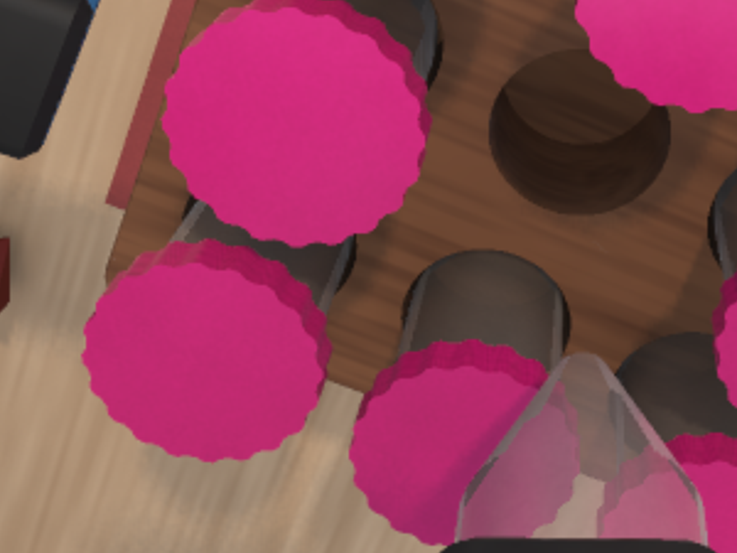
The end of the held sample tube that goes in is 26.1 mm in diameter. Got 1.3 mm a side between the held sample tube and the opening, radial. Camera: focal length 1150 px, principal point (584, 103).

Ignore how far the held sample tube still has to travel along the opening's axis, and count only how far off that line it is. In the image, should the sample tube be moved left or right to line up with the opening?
Left
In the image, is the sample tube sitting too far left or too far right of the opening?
Right
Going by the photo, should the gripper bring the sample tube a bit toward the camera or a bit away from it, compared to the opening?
A bit toward the camera, 11.2 mm.
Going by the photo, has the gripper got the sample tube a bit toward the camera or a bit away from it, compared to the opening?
A bit away from the camera, 11.2 mm.
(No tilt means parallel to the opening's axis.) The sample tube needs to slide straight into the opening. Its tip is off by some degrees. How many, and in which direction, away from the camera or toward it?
6 degrees, toward the camera.
